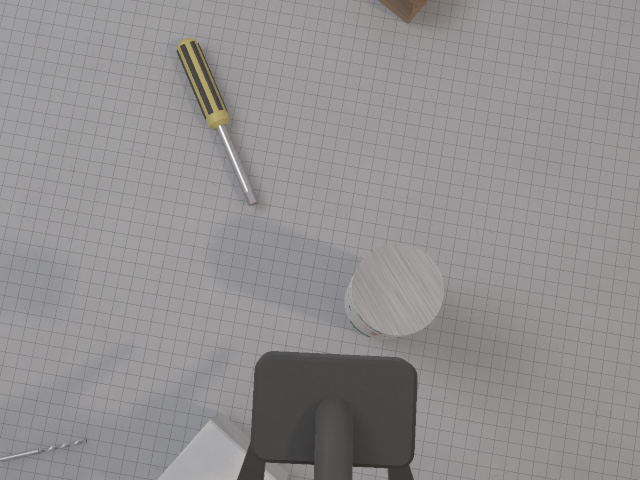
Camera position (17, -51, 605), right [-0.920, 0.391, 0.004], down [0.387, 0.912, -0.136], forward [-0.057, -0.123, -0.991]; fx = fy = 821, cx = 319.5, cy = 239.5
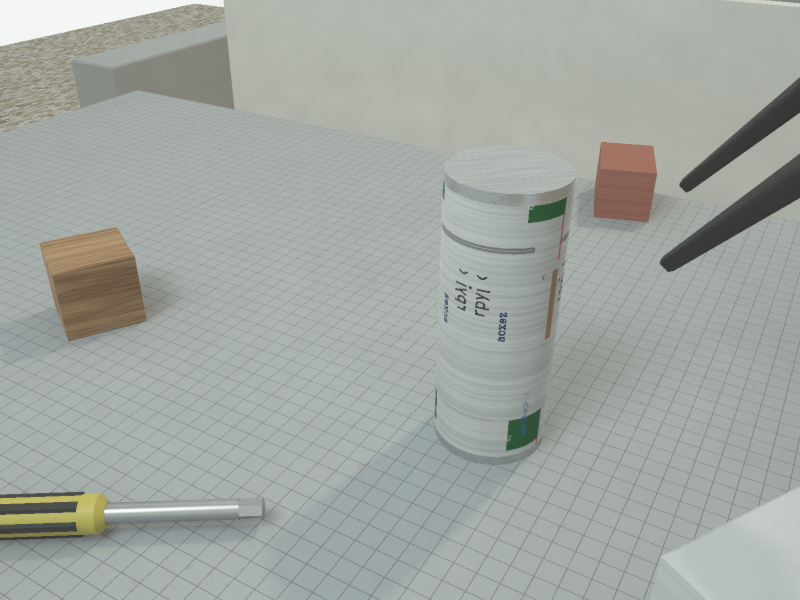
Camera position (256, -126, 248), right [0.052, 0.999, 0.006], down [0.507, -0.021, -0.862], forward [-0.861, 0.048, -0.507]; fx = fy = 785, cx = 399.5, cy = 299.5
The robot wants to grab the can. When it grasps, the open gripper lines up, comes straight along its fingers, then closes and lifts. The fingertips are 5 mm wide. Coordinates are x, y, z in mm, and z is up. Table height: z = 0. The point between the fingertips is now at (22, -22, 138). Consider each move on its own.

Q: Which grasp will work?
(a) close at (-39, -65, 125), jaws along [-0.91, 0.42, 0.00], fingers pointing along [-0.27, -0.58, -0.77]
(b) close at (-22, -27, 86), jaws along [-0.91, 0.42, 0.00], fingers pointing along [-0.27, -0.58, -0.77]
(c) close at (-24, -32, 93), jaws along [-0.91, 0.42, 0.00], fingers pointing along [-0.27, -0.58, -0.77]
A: (a)

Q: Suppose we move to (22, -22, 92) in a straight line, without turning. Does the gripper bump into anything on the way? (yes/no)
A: no

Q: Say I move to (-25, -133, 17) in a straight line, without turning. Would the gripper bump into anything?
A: Yes.

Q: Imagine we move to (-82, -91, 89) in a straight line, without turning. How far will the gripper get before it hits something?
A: About 91 mm
